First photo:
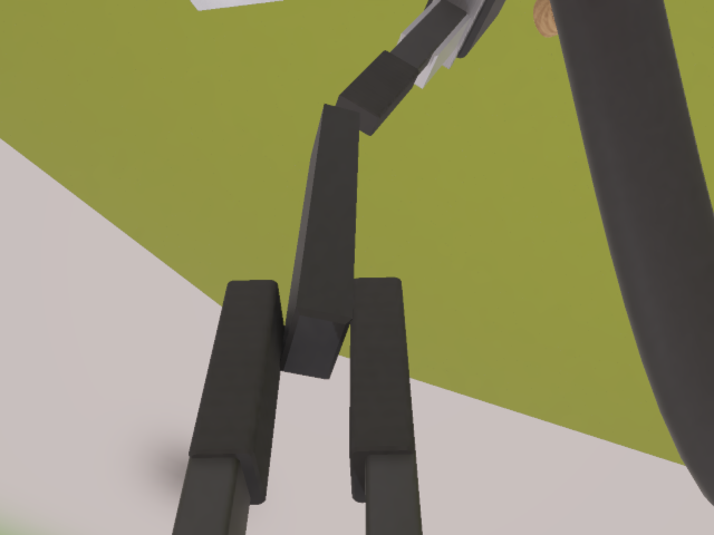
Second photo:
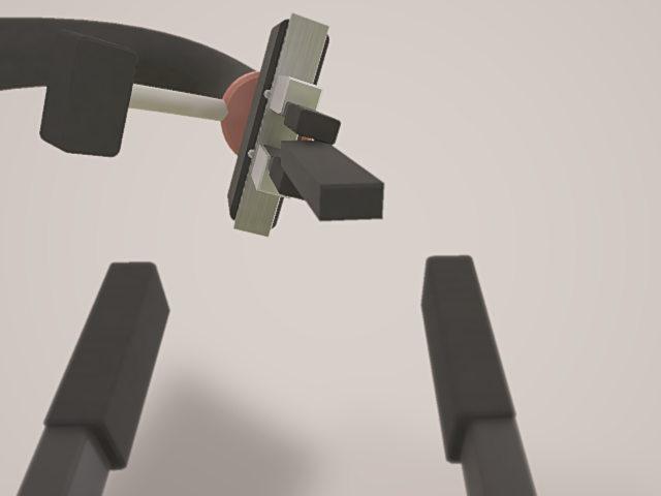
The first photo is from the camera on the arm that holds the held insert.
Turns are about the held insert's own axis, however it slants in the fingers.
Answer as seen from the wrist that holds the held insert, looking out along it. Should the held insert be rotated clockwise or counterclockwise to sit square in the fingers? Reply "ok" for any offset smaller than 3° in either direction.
counterclockwise
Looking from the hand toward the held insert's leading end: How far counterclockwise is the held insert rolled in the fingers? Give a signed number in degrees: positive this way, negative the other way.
-16
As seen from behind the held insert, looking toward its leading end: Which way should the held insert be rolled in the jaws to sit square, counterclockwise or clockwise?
counterclockwise
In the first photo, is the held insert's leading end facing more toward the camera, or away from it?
away
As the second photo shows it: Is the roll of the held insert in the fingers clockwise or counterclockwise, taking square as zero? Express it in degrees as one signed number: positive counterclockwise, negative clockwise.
+16
